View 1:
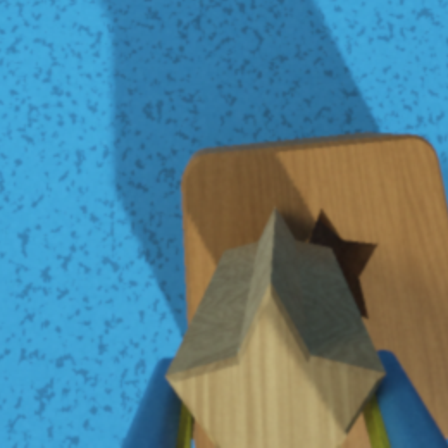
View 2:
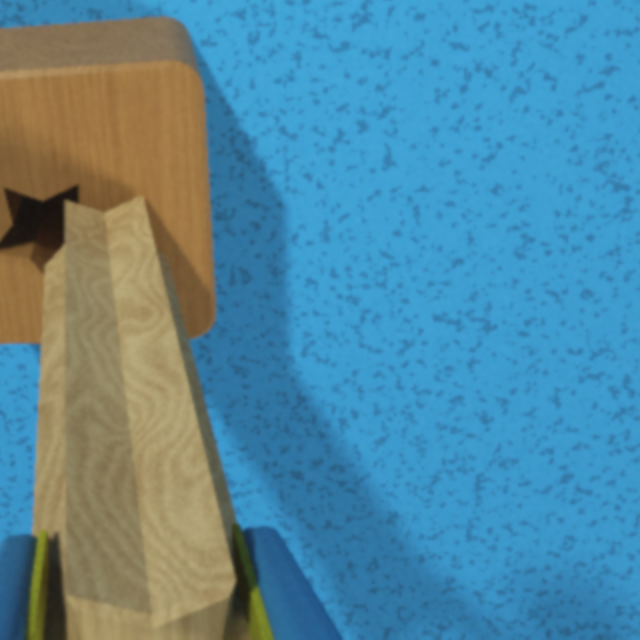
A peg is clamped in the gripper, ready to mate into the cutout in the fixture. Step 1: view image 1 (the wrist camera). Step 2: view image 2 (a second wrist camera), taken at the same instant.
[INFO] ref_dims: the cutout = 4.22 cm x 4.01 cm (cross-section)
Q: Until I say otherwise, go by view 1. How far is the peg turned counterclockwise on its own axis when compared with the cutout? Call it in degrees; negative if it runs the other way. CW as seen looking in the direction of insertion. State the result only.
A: -3
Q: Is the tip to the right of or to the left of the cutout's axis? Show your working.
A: Tip at (278,268), cutout at (329,270)
Gap along the axis ≈ 2.7 mm
Pushed straight in, it lands at (277,267)
Its miss has a component of 51.3 px left
Scale that way ≈ 2.52 px/mm
Offset = 51.3 / 2.52 = 20.4 mm
Answer: left
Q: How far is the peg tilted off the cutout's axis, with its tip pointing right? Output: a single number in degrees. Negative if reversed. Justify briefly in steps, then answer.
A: Tip at (278,268)
50 mm back along its center line: (277,308)
If it were straight, that would be at (299,310)
The difference has a component of 21.5 px left
At about 3.3 px/mm, that's 21.5 / 3.3 = 6.5 mm
Its rear end leans asin(6.5 / 50) = 7° that way, so its tip points right
Answer: 7
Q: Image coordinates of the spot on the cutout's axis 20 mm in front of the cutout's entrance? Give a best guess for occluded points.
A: (341,284)
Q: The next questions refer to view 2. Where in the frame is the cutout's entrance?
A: (47,232)
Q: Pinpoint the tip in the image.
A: (105,242)
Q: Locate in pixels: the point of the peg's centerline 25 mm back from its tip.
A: (110,290)
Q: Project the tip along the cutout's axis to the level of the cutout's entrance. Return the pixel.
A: (105,238)
